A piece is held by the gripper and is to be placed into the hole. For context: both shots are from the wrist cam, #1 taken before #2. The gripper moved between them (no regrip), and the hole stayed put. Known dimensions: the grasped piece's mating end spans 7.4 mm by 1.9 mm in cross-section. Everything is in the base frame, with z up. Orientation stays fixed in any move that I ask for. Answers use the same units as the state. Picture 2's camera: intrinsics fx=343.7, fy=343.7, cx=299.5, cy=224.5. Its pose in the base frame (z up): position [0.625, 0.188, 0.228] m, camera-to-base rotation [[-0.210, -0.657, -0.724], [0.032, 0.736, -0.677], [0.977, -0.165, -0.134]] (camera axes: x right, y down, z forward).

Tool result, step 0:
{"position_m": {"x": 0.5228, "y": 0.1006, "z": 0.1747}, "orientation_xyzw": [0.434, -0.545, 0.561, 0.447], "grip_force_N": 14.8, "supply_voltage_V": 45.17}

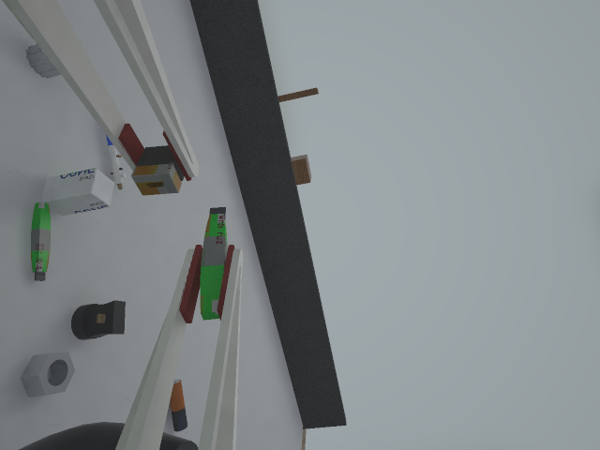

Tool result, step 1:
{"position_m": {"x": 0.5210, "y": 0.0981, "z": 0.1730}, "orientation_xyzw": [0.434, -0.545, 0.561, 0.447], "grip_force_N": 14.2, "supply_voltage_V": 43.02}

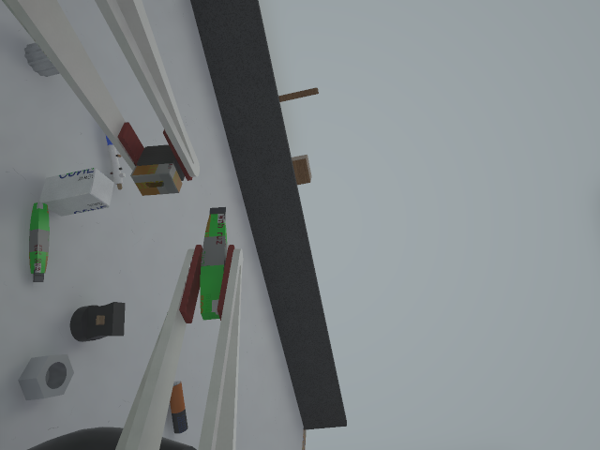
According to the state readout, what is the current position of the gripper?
{"x": 0.5210, "y": 0.0981, "z": 0.1730}
